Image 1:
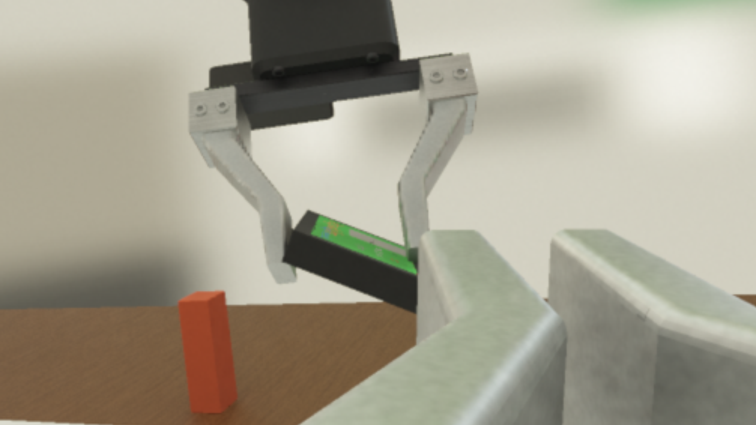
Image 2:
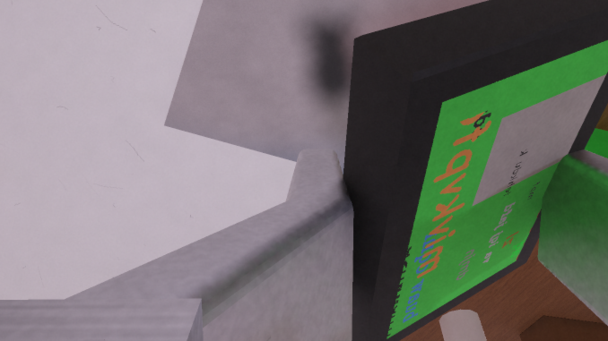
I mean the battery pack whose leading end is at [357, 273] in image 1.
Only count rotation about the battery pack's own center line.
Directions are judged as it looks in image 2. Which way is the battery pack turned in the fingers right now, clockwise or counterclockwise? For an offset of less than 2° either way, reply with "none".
Counterclockwise
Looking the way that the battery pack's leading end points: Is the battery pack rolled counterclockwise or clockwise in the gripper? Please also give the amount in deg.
28° counterclockwise
